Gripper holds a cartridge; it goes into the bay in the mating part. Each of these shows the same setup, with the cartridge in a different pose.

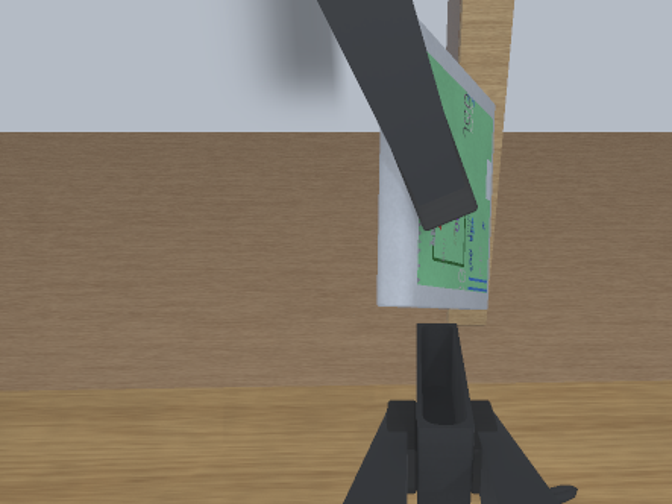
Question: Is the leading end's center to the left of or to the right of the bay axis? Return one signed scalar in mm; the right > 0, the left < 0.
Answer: 0
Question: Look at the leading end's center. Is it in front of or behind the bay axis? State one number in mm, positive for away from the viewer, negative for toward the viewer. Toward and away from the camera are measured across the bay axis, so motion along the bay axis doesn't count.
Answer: 0
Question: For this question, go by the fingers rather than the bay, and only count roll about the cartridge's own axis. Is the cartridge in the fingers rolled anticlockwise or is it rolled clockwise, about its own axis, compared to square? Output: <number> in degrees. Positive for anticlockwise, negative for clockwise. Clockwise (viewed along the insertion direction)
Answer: -25
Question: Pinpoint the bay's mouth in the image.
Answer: [440, 366]
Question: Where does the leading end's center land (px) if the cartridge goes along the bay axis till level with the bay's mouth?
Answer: [439, 365]

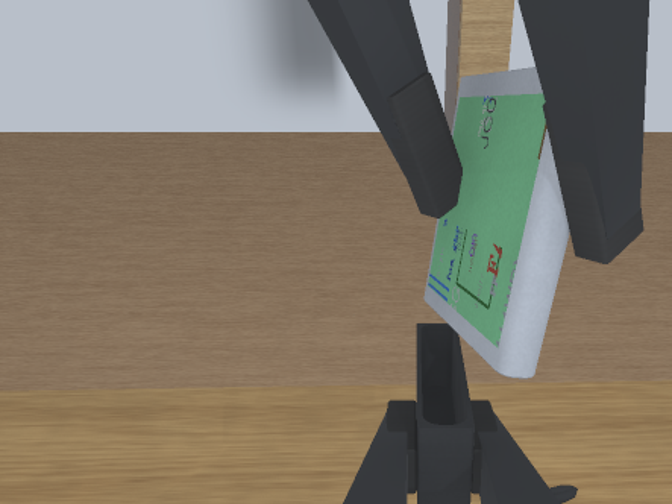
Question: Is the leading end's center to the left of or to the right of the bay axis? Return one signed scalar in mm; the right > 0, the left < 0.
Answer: 8
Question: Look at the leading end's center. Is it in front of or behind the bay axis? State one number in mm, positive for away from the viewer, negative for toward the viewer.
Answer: -6
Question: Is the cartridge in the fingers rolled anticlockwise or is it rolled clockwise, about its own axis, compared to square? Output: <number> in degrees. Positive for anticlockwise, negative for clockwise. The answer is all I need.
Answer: -21
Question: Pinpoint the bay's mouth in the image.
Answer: [440, 366]
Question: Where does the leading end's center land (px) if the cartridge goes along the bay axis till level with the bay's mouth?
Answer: [468, 376]

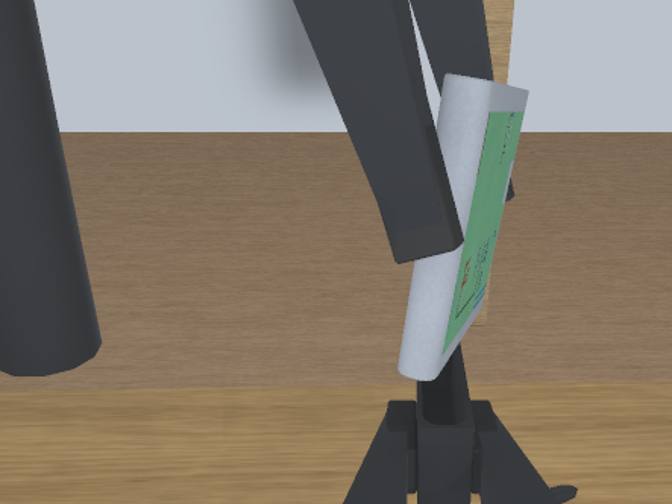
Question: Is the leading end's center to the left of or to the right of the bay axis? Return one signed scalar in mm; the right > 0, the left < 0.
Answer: 1
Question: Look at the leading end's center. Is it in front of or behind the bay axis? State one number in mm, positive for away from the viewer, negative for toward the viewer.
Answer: -3
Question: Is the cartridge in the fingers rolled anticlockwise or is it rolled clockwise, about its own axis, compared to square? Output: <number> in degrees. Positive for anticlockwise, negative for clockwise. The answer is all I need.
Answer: 0
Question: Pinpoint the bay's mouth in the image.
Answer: [440, 366]
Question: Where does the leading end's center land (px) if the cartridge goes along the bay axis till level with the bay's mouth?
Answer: [444, 371]

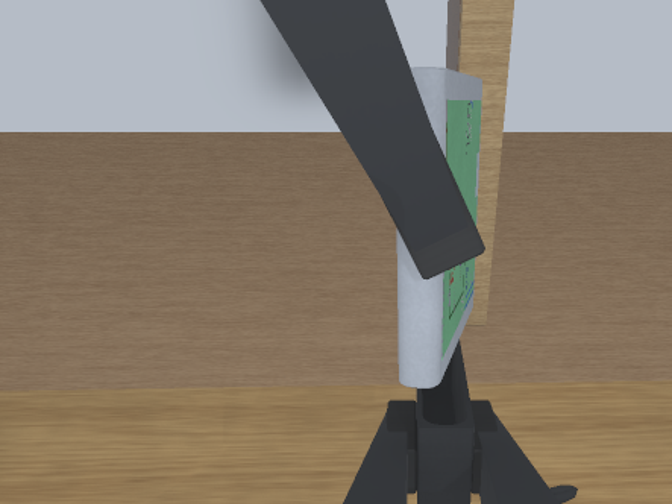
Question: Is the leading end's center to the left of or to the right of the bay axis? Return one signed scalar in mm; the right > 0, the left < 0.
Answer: 0
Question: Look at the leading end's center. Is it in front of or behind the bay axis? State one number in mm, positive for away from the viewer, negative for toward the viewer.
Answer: -8
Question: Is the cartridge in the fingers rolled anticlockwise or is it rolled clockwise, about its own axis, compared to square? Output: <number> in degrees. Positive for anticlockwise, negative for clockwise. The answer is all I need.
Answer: -13
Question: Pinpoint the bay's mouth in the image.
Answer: [440, 366]
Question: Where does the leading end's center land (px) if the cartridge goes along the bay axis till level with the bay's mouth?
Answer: [440, 380]
